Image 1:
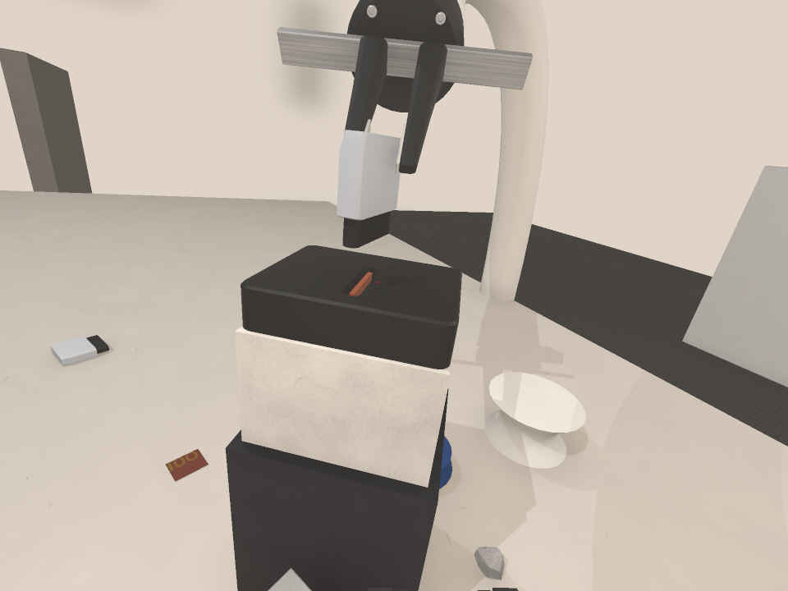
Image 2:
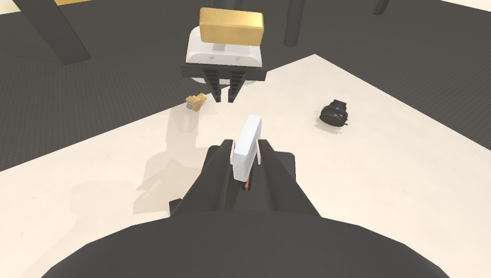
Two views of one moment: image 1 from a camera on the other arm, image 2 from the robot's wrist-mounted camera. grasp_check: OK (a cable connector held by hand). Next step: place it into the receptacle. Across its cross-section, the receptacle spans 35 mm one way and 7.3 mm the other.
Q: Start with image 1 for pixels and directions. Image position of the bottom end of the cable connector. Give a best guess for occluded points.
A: [367, 239]
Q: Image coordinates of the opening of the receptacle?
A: [361, 280]
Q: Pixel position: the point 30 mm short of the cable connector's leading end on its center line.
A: [373, 160]
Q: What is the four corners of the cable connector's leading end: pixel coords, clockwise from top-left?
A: [339, 245], [377, 230], [390, 233], [355, 249]
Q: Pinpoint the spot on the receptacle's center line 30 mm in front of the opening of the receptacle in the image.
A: [367, 206]
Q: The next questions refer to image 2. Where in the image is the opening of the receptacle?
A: [248, 172]
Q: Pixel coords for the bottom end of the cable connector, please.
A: [247, 165]
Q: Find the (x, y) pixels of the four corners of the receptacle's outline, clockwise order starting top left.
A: [246, 154], [254, 155], [250, 191], [241, 190]
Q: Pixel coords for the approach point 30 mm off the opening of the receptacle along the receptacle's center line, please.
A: [248, 151]
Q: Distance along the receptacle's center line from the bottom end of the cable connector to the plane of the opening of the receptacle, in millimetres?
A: 16.5 mm
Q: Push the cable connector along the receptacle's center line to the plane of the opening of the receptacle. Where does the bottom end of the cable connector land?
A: [247, 176]
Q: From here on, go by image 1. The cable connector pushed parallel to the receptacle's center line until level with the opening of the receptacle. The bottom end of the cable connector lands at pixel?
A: [364, 277]
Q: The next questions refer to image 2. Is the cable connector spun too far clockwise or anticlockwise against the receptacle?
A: clockwise
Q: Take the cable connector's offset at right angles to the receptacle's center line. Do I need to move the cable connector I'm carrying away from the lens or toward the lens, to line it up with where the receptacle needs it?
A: I need to move it away from the lens.
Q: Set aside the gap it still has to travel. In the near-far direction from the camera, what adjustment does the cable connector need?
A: Move it farther from the camera.
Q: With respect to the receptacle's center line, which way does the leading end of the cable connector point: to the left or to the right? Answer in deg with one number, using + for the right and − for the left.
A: 0
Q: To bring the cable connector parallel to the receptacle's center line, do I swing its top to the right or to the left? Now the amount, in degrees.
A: 0°
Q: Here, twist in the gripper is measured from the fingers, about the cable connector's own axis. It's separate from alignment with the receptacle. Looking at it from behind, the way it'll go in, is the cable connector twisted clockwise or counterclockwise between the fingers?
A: clockwise
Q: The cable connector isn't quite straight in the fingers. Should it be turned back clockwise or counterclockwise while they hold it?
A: It should be turned back counterclockwise, 17 degrees.
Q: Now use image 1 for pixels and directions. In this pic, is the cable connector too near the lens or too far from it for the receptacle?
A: Too far
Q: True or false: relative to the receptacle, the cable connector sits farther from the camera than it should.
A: True
